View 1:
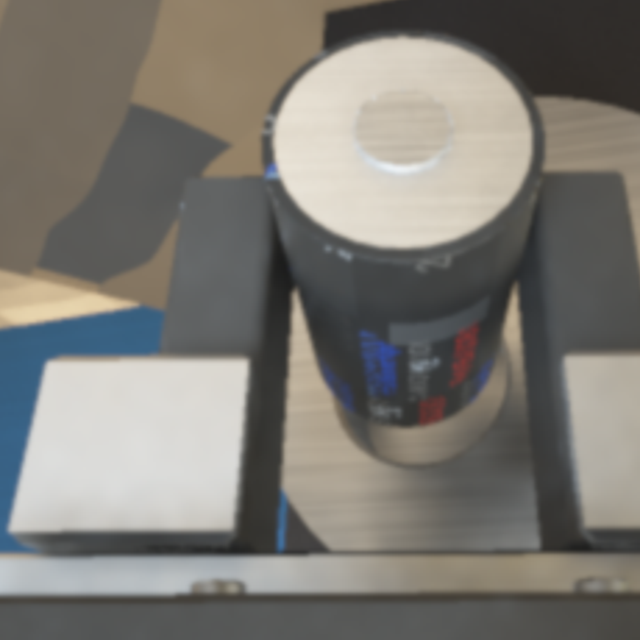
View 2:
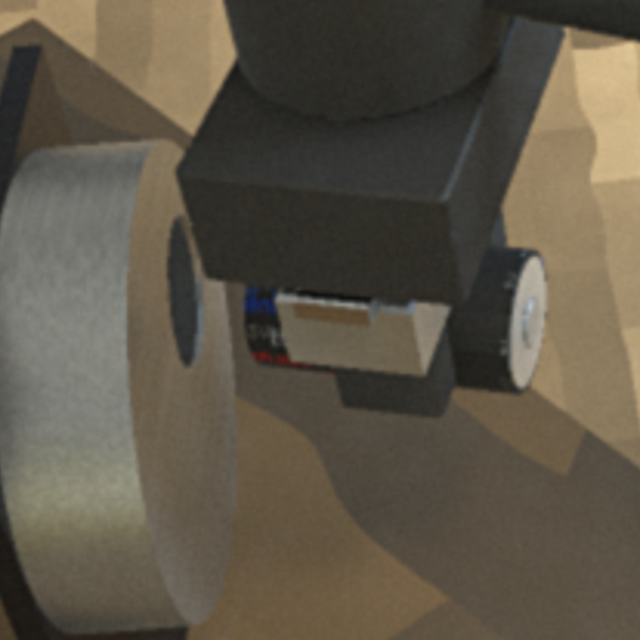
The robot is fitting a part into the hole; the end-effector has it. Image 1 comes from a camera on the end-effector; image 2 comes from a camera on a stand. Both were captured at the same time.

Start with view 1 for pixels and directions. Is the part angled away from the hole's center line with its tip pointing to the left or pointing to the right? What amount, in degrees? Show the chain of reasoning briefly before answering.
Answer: Tip at x=405, y=336
50 mm back along its center line: x=403, y=185
If it were straight, that would be at x=304, y=190
The difference has a component of 96.5 px to the right
At about 7.52 px/mm, that's 96.5 / 7.52 = 12.8 mm
Its rear end leans asin(12.8 / 50) = 15° that way, so its tip points to the left
Answer: Left, 15°
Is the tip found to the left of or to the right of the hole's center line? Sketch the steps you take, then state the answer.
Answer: Tip at x=405, y=336, hole at x=419, y=373
Gap along the axis ≈ 19.6 mm
Pushed straight in, it lands at x=431, y=374
Its miss has a component of 12.3 px to the right
Scale that way ≈ 4.93 px/mm
Offset = 12.3 / 4.93 = 2.5 mm
Answer: Right
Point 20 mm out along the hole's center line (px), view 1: x=391, y=335
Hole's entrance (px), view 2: x=186, y=293
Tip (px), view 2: x=270, y=294
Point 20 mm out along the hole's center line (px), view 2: x=273, y=287
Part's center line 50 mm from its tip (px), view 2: x=481, y=317
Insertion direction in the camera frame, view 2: [-1.00, 0.07, -0.02]
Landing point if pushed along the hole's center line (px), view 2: x=184, y=300
